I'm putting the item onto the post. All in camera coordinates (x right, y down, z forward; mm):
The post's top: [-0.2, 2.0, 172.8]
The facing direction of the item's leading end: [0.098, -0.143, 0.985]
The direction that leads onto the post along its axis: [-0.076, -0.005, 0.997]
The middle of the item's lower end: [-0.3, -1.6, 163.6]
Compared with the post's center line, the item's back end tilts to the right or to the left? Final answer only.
Left

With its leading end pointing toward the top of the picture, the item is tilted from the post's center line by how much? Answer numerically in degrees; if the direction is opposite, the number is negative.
8

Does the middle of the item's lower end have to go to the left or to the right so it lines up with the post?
Right

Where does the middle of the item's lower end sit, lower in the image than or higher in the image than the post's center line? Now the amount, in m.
Higher, 0.004 m
